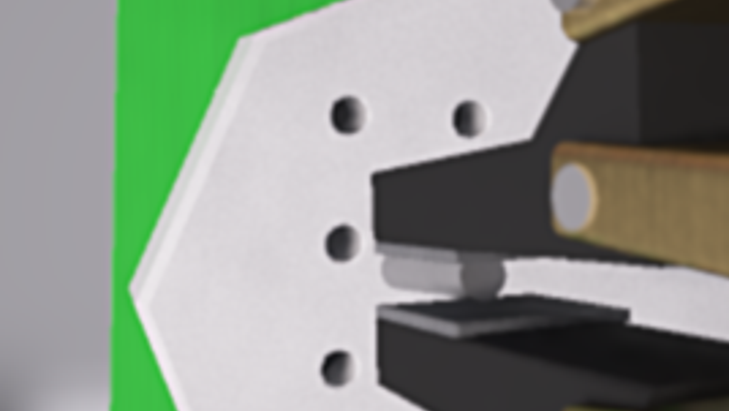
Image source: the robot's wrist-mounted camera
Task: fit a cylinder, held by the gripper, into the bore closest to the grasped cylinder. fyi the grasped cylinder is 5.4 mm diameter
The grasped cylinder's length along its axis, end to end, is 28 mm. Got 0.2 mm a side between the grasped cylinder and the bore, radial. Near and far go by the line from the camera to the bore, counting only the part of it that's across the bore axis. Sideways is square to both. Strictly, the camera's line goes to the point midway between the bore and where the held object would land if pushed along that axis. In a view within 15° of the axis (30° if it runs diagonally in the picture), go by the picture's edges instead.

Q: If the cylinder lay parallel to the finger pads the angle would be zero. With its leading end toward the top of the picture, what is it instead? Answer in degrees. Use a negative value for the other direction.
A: -3
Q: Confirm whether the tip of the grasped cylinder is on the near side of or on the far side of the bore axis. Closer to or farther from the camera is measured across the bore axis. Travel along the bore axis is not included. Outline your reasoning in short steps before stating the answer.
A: Leading end at (399, 269), bore at (344, 243)
Gap along the axis ≈ 19.8 mm
Pushed straight in, it lands at (358, 247)
Its miss has a component of 13.9 px to the far side
Scale that way ≈ 6.32 px/mm
Offset = 13.9 / 6.32 = 2.2 mm
Answer: Far side
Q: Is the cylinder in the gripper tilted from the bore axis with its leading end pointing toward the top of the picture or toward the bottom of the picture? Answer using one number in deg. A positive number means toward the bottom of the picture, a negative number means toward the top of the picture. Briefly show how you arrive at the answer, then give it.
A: Leading end at (399, 269)
20 mm back along its center line: (455, 273)
If it were straight, that would be at (454, 299)
The difference has a component of 23.2 px toward the top of the picture
At about 8.74 px/mm, that's 23.2 / 8.74 = 2.7 mm
Its tail end leans asin(2.7 / 20) = 8° that way, so its leading end points toward the bottom of the picture
Answer: 8
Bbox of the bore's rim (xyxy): [326, 225, 363, 262]
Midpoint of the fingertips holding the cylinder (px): (454, 273)
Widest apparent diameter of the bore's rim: 38 px
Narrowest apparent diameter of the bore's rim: 36 px
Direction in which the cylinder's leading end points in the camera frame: [-0.25, 0.04, 0.97]
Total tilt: 9 deg
